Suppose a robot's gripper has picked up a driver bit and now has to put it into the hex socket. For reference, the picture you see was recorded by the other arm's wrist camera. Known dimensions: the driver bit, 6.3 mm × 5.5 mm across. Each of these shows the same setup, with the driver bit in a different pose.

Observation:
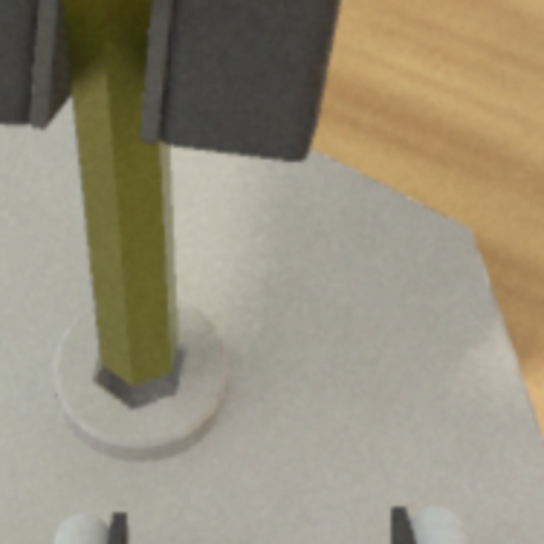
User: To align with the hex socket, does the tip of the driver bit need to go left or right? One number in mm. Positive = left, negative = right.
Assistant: 0.0
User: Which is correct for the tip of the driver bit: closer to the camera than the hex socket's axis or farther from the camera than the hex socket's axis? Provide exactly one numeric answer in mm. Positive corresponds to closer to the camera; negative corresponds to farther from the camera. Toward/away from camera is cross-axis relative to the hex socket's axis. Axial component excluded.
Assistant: 0.0
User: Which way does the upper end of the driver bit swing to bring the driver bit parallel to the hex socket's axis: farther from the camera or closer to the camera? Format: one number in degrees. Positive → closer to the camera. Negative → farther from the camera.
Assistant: 0.0

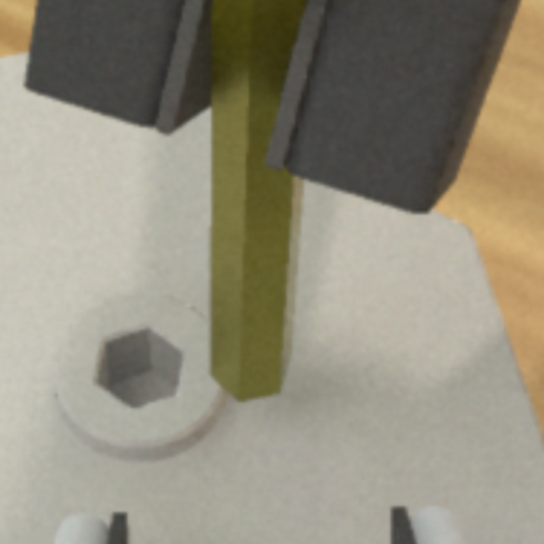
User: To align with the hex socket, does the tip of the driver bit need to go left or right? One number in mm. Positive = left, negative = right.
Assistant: +8.3
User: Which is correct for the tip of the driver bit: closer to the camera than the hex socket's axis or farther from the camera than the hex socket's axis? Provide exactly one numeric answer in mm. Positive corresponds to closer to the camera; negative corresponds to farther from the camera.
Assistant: +2.2
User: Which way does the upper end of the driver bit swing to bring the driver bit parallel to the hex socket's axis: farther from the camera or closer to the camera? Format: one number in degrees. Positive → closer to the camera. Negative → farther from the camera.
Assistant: -0.2

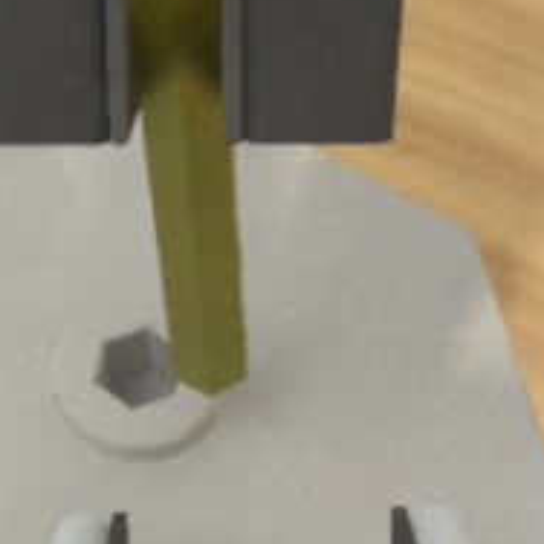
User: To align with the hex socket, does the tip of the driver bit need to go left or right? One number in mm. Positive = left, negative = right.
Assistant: +5.4
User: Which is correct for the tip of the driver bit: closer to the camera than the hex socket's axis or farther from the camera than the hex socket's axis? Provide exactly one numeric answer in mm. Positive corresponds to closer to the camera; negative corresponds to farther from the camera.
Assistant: +1.8
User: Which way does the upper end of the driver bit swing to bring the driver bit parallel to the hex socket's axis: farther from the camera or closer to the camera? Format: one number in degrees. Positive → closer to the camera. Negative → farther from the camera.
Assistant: +0.4

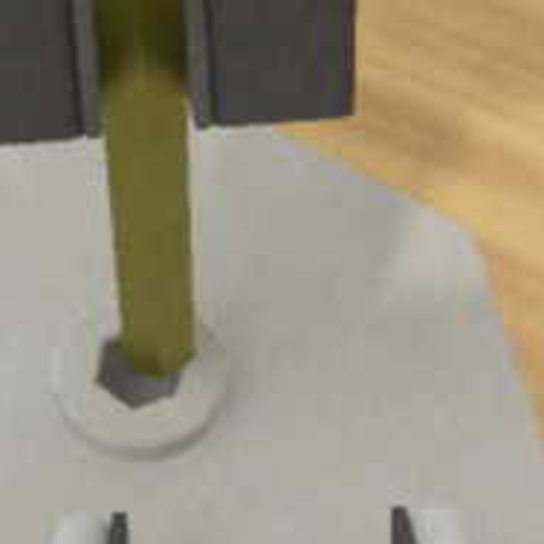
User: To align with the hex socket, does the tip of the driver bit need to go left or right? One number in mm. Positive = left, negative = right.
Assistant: +1.4
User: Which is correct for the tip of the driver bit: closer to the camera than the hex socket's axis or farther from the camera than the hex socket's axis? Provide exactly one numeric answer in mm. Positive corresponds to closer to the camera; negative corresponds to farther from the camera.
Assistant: -1.5
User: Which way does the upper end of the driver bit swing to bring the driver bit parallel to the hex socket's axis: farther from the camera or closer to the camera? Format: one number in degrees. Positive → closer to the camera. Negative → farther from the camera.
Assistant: 0.0

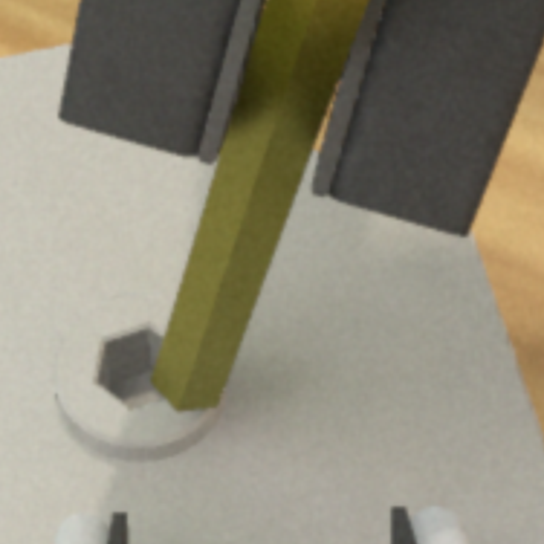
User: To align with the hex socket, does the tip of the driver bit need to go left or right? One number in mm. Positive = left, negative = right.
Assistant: +3.7
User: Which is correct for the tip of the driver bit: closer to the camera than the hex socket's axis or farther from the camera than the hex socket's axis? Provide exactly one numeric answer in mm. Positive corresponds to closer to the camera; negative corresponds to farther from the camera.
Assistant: +1.7
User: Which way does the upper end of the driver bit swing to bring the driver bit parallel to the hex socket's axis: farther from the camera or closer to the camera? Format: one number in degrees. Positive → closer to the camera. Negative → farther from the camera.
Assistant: -1.4

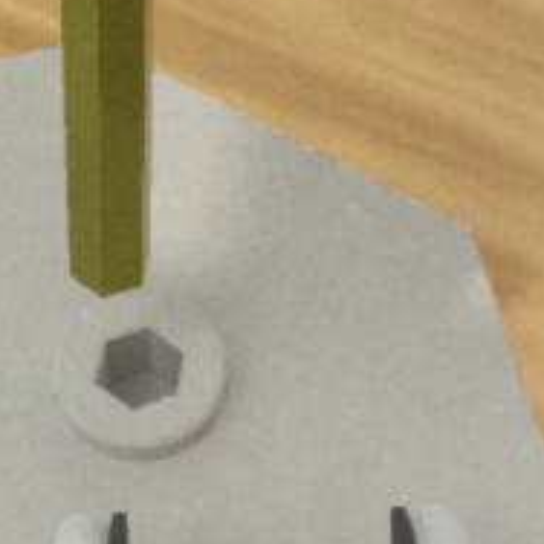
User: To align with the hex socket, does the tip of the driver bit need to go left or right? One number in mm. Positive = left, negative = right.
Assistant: -1.7
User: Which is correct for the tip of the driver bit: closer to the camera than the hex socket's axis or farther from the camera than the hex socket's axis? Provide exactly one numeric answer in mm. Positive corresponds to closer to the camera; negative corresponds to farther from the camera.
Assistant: -3.5
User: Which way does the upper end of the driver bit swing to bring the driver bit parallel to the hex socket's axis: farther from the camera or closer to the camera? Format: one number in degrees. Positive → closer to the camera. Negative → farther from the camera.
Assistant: +6.5

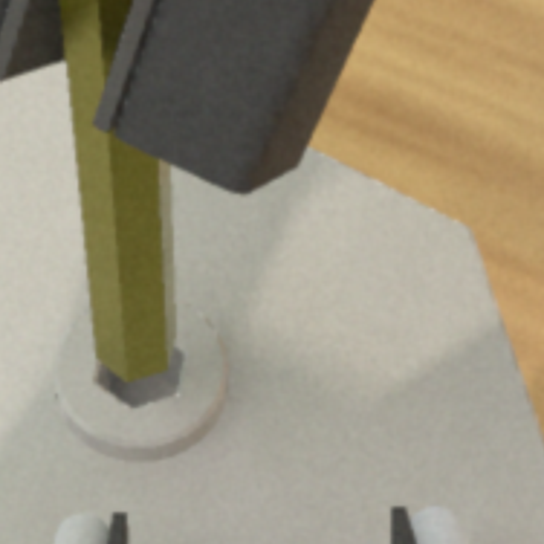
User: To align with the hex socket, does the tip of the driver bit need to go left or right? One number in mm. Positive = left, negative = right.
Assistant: -0.2
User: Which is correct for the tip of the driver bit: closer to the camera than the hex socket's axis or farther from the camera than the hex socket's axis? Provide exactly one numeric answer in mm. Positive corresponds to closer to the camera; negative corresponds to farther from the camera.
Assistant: +1.6
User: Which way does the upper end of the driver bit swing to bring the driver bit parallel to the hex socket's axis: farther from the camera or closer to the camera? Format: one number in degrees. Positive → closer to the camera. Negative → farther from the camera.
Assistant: +0.7

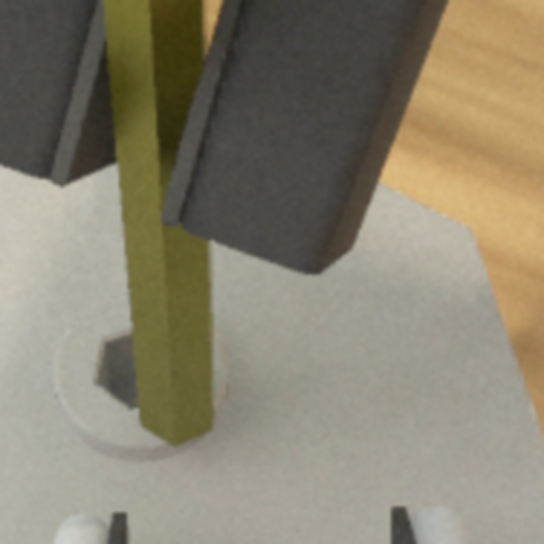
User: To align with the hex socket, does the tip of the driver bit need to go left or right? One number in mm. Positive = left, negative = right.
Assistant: +2.6
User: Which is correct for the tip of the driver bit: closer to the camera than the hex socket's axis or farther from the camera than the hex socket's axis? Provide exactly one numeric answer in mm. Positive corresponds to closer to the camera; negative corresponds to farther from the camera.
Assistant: +4.2
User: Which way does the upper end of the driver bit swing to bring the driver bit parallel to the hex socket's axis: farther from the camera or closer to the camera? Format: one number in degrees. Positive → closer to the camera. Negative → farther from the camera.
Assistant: -0.5
